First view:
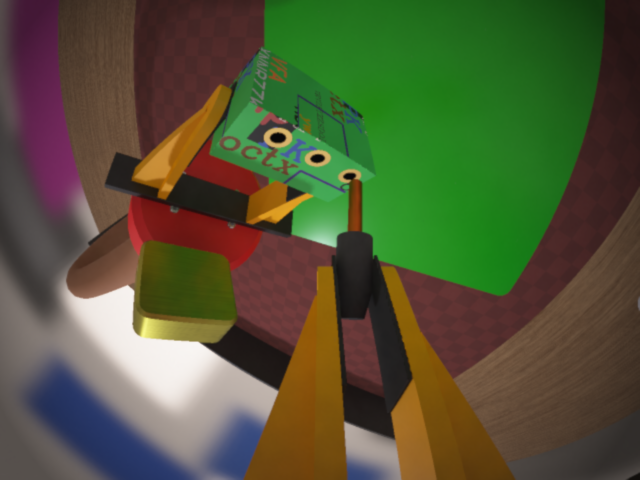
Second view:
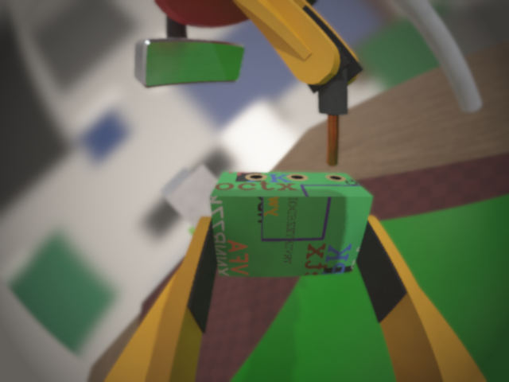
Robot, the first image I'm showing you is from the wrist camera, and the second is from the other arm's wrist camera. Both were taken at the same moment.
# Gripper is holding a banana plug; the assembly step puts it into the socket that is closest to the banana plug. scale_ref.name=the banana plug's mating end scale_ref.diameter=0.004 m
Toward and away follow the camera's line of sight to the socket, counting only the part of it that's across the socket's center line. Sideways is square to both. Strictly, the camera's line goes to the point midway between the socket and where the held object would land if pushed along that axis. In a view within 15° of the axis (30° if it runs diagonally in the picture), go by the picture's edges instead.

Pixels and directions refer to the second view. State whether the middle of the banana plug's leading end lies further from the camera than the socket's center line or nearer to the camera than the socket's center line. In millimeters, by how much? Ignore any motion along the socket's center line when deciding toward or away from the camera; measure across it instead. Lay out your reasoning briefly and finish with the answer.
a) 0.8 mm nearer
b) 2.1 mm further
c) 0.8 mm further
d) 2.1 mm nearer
The second view: tip at (332, 165), socket at (335, 177)
The first view: tip at (355, 181), socket at (349, 176)
Let g be the gap along the axis, d the offset away from the second view's camera, and s the offset to the right in the second view
s ≈ -1.8 mm
In the second view it looks 4.2 mm out along the axis: 0.96 g + 0.29 d = 4.2
In the first view it looks 1.5 mm across the axis (right is positive): 0.96 d + 0.26 s = 1.5
Solving: g = 3.8 mm, d = 2.1 mm
=> b
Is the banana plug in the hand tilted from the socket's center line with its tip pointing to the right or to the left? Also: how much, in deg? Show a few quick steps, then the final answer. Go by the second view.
Tip at (332, 165)
20 mm back along its center line: (333, 106)
If it were straight, that would be at (336, 106)
The difference has a component of 2.9 px to the left
At about 3.05 px/mm, that's 2.9 / 3.05 = 1.0 mm
Its rear end leans asin(1.0 / 20) = 3° that way, so its tip points to the right
=> 3° right
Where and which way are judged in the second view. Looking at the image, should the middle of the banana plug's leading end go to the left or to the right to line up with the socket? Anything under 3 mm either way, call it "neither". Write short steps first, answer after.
Tip at (332, 165), socket at (335, 177)
Gap along the axis ≈ 3.8 mm
Pushed straight in, it lands at (330, 175)
Its miss has a component of 5.0 px to the left
Scale that way ≈ 2.83 px/mm
Offset = 5.0 / 2.83 = 1.8 mm
=> neither
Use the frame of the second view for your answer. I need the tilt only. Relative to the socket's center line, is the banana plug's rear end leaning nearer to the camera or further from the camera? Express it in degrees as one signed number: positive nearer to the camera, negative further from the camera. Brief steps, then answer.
If it were straight, the banana plug would be seen about 76° from end-on
It's seen about 69° from end-on
Its rear end leans 76 - 69 = 7° nearer to the camera, so its tip points further from the camera
=> +7
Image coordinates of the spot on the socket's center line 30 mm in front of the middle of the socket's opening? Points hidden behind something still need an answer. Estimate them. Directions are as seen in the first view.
(362, 270)
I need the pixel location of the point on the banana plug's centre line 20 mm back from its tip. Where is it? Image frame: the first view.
(354, 245)
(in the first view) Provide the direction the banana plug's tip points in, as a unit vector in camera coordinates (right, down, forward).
[0.07, -0.93, 0.36]
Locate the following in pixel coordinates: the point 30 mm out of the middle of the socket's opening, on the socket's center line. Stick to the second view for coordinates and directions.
(342, 88)
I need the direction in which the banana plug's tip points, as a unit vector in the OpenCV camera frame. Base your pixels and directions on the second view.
[0.10, 0.88, 0.46]
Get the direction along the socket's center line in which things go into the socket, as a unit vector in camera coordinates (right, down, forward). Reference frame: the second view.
[0.00, 0.93, 0.37]
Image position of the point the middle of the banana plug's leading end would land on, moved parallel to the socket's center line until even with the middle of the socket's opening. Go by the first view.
(354, 171)
